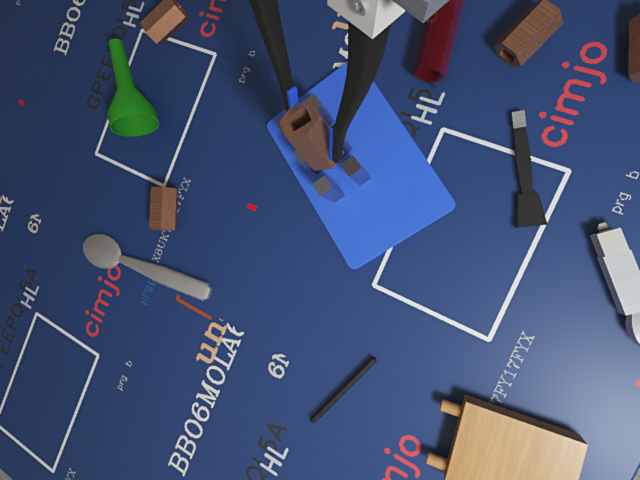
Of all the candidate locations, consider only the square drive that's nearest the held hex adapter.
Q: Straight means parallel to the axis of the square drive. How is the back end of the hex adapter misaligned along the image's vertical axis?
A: Tilted up
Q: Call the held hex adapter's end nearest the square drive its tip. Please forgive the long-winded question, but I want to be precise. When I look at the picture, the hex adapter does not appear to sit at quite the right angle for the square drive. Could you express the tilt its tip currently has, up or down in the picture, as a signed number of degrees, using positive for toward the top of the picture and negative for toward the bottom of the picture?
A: -17.3°
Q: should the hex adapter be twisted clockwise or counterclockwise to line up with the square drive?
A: counterclockwise
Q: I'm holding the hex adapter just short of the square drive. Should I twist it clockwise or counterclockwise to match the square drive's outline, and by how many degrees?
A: Counterclockwise, 2.7 degrees.
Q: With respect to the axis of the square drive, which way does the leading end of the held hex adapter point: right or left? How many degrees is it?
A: 6.6° right
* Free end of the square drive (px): (350,166)
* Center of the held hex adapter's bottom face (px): (325,154)
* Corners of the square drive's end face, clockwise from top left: (340,164), (353,155), (361,167), (348,176)
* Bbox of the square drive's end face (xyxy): [340, 155, 361, 176]
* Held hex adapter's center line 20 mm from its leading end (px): (310,133)
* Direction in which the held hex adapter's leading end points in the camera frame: [0.40, 0.34, 0.85]
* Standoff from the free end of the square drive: 31.9 mm
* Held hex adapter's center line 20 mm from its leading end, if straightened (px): (313,144)
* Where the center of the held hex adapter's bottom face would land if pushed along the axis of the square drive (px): (341,167)
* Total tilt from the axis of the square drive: 18.6°
